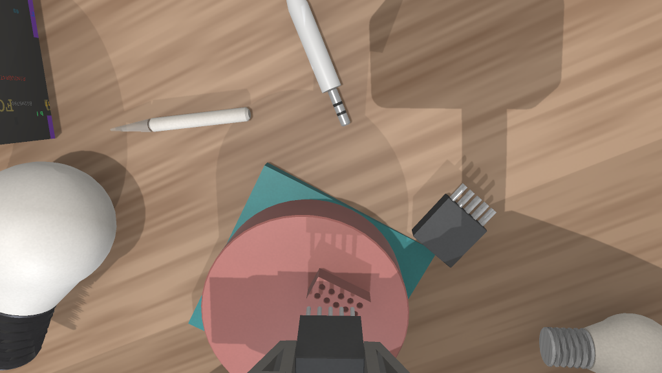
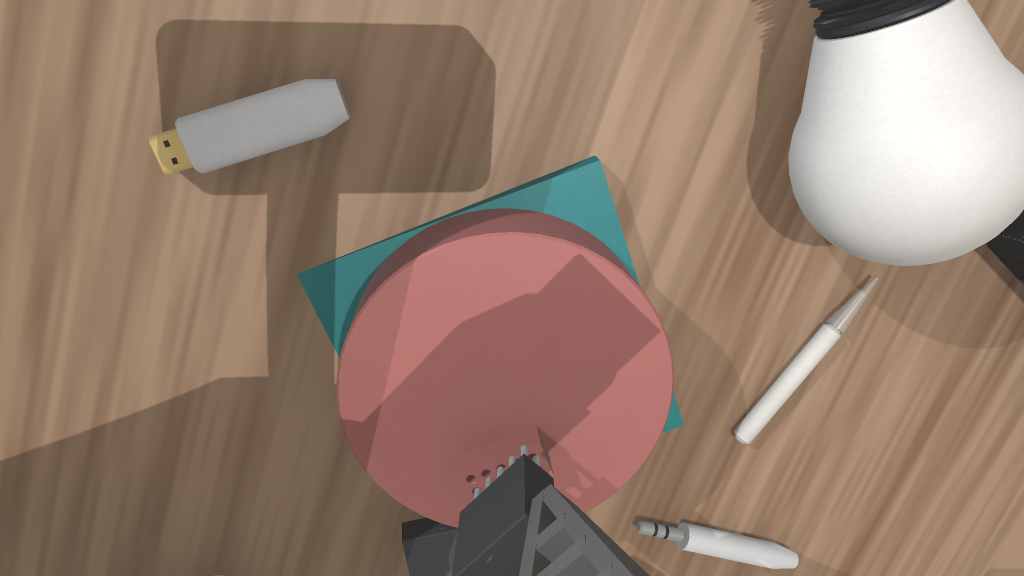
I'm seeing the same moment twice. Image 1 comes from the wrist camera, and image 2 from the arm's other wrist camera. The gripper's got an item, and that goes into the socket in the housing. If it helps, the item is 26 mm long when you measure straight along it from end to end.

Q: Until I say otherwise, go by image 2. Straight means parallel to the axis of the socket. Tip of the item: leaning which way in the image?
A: Right
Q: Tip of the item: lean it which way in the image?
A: Left
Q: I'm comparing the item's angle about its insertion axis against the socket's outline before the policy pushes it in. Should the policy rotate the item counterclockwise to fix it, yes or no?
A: No.
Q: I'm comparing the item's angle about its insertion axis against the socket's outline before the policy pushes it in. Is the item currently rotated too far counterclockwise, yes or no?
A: Yes.
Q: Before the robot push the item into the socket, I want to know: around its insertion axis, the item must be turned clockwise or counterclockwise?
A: Clockwise
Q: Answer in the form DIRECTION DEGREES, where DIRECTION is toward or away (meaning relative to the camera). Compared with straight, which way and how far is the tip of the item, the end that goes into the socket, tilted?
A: away 3
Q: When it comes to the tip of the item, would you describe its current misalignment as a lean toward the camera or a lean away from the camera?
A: Away
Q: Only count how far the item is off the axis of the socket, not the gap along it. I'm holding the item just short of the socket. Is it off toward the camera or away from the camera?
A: It's off toward the camera.
